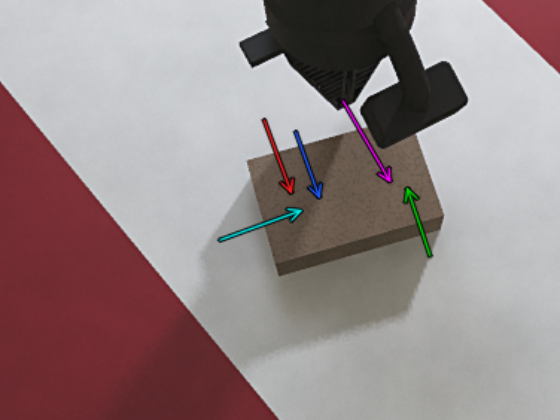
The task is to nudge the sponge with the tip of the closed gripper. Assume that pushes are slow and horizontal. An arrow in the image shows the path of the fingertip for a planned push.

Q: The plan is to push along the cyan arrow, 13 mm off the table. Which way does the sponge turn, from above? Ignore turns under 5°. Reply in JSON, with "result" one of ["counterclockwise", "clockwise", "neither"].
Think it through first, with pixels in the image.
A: The push goes from [220, 240] to [300, 210].
In the image, it goes mostly right.
The center of mass is at [344, 195].
The push's line passes through the center of mass.
Pushing right, through the center of mass, slides it with almost no turn.
Answer: {"result": "neither"}
